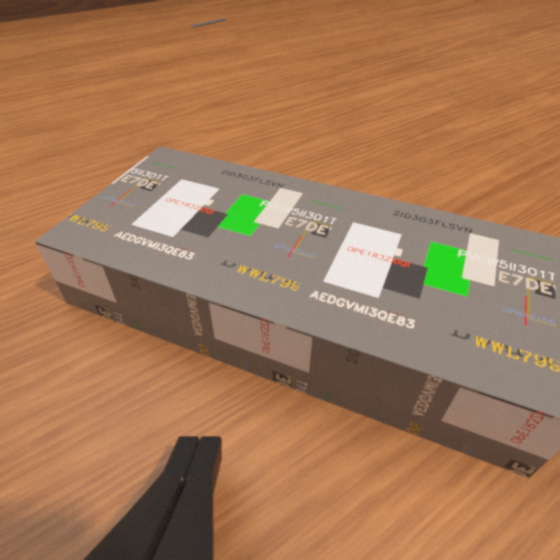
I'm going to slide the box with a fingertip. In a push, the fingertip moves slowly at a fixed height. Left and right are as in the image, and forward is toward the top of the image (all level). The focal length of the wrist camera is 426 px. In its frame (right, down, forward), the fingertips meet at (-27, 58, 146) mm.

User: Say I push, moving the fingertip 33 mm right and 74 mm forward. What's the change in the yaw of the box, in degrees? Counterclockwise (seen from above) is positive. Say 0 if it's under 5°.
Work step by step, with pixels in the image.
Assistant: The push goes from (200, 447) to (291, 291).
In the image, it goes mostly up.
The center of mass is at (301, 273). Projected to the push's height, it's at (301, 283).
The push's line passes through the center of mass.
Pushing up, through the center of mass, slides it with almost no turn.
Answer: 0
